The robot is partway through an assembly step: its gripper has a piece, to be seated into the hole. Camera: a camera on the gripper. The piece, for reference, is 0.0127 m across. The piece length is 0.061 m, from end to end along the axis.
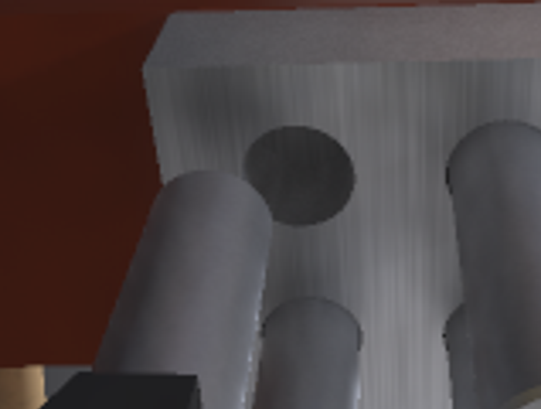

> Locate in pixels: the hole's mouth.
[297, 177]
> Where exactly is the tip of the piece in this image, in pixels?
[212, 219]
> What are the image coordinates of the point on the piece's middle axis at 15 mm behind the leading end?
[190, 304]
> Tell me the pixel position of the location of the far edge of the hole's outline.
[287, 224]
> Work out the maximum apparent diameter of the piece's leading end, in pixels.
109
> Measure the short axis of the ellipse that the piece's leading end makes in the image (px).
90
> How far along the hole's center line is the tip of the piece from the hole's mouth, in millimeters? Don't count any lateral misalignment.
13 mm
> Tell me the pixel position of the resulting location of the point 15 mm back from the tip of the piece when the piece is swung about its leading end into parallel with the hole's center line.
[190, 304]
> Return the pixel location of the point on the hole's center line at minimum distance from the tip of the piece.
[289, 235]
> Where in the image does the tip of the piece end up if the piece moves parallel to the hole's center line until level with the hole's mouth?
[228, 163]
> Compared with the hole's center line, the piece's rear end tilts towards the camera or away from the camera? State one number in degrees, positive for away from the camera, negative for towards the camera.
0
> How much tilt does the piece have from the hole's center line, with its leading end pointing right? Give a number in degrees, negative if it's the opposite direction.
0
